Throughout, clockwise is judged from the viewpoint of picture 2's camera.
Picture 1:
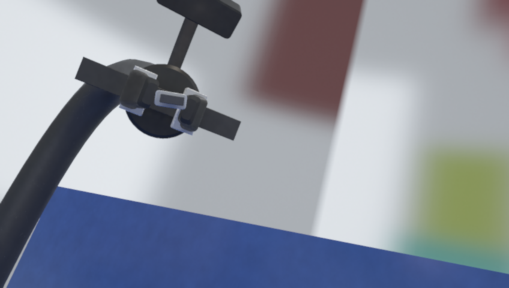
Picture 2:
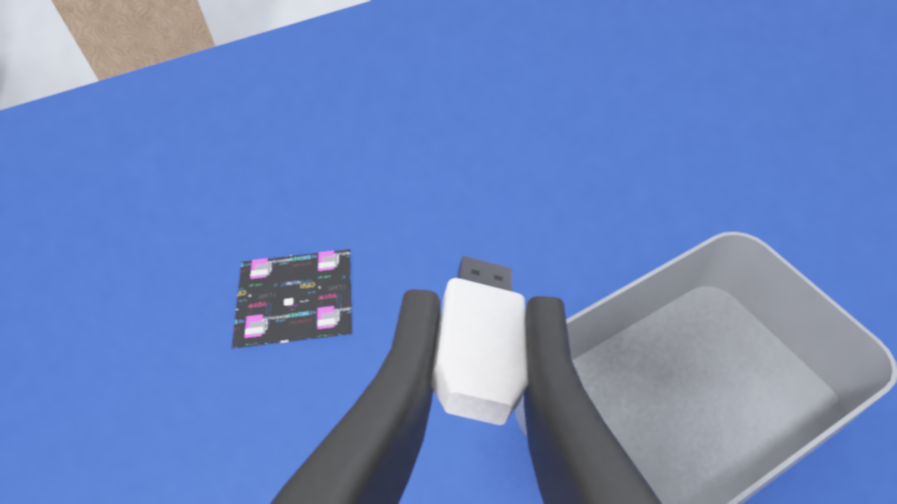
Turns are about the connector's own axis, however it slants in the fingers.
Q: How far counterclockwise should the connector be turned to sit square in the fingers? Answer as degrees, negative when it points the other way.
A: 13
